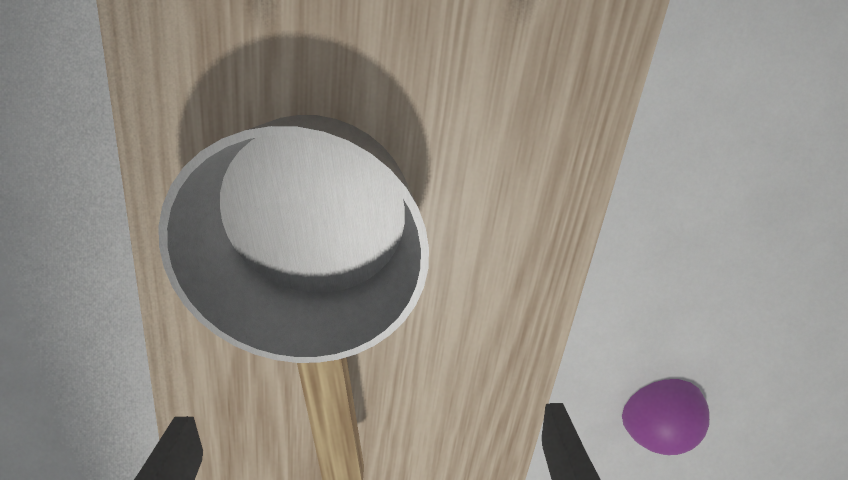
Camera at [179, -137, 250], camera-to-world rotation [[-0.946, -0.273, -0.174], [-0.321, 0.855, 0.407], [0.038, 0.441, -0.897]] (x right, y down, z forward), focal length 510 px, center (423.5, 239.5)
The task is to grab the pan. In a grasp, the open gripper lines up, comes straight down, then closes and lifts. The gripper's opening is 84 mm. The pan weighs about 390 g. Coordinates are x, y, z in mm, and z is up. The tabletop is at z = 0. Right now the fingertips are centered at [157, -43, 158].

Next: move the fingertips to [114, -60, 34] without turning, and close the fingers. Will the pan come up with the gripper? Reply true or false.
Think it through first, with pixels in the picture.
Open fingertips: [395, 216] and [576, 211]
Their height above the table: 34 mm
Way in: clear.
The fingers overlap it by 17 mm from their tips.
Width at the pads: 6 mm
Once gripped, the pads press on it about 5° from head-on.
Weight: about 390 g
Center of mass: [311, 242], 57 mm horizontally from the middle of where it's gripped
The pads can hold that.
Answer: true

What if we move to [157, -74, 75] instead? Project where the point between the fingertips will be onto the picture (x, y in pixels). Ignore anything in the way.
[408, 194]

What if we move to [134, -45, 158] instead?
[461, 441]

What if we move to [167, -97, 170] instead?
[399, 250]

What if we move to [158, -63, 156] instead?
[392, 357]

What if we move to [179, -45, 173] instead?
[269, 456]

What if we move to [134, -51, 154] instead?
[470, 410]

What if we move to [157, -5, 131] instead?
[344, 445]

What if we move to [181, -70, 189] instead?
[265, 427]
